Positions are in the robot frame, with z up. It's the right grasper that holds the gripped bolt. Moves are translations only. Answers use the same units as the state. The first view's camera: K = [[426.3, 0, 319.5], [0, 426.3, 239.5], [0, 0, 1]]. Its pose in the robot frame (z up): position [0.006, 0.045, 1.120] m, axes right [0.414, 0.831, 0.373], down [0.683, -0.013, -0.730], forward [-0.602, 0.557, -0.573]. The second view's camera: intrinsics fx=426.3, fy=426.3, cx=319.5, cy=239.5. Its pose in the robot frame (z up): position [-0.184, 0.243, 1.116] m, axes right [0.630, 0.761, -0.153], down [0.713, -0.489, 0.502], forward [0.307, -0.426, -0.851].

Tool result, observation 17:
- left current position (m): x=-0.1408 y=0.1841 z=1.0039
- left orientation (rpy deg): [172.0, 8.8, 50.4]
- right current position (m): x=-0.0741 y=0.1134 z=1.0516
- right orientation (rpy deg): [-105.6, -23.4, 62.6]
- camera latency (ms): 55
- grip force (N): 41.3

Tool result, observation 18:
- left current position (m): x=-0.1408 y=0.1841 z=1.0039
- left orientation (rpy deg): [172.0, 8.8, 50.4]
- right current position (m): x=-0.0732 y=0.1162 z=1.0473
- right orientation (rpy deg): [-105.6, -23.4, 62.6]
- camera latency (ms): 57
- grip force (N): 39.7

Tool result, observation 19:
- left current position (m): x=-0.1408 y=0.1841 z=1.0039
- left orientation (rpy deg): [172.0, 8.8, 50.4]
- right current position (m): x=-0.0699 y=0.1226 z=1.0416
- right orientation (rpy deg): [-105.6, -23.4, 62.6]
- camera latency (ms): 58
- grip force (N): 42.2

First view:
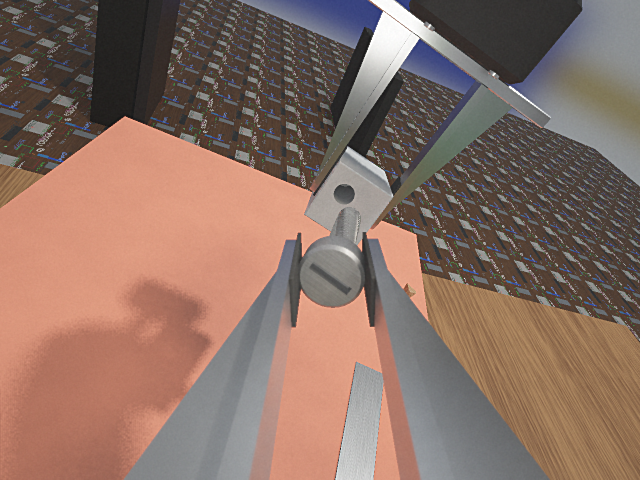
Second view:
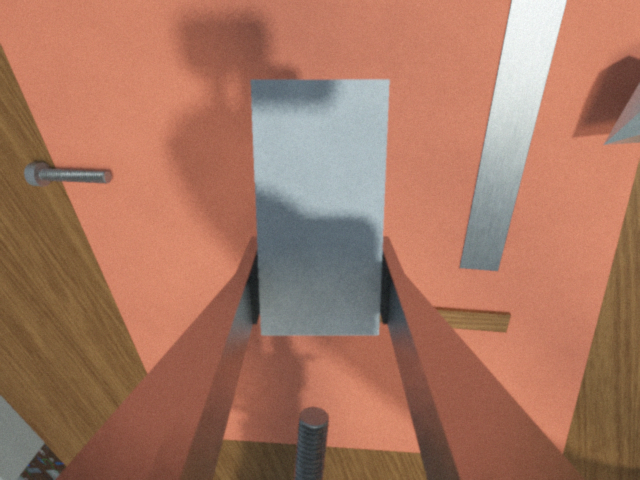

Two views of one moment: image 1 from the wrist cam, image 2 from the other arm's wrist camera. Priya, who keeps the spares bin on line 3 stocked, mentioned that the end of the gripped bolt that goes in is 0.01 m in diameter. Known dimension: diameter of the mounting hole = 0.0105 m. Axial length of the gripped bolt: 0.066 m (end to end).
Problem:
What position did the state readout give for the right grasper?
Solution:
x=-0.0699 y=0.1226 z=1.0416
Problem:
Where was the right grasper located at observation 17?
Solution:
x=-0.0741 y=0.1134 z=1.0516
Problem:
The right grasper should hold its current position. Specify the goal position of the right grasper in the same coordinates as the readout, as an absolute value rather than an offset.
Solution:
x=-0.0699 y=0.1226 z=1.0416
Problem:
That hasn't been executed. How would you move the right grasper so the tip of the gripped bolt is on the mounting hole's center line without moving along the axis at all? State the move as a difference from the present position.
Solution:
x=-0.0020 y=-0.0025 z=0.0001
